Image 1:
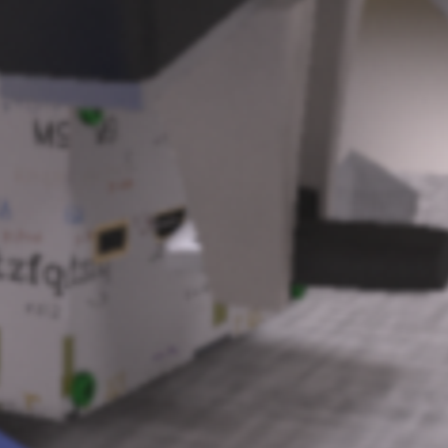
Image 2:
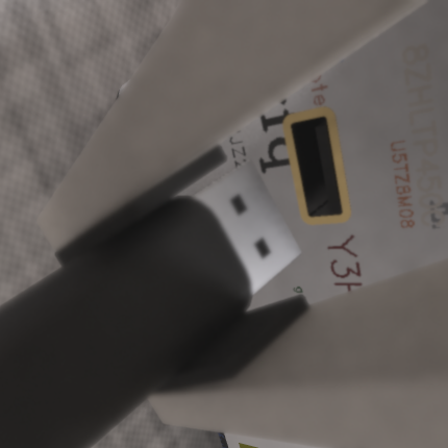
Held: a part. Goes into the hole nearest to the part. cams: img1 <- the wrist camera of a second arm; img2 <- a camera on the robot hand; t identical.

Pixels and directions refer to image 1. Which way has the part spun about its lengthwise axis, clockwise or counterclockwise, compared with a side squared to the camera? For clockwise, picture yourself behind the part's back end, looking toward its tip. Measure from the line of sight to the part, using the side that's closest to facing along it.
counterclockwise

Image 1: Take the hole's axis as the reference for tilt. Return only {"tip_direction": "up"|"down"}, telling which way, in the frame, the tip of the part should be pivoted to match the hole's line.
{"tip_direction": "up"}

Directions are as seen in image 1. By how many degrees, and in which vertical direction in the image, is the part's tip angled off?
3° down

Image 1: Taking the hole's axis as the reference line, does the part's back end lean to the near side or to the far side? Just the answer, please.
near side

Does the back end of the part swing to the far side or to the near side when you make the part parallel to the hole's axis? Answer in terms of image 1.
far side

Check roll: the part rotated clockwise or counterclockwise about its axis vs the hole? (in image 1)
counterclockwise

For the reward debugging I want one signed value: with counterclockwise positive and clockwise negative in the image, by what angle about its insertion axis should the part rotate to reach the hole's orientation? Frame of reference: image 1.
-19°
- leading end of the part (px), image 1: (177, 244)
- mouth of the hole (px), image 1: (111, 240)
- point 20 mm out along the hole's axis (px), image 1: (212, 251)
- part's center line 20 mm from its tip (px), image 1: (281, 250)
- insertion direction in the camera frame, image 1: [-0.90, -0.09, 0.42]
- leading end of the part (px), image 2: (262, 214)
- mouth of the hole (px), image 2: (317, 169)
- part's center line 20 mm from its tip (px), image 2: (155, 294)
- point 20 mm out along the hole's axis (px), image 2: (221, 240)
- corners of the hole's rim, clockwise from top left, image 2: (290, 123), (326, 115), (343, 214), (308, 217)
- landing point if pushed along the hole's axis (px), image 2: (322, 168)
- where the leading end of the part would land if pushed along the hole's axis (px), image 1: (111, 236)
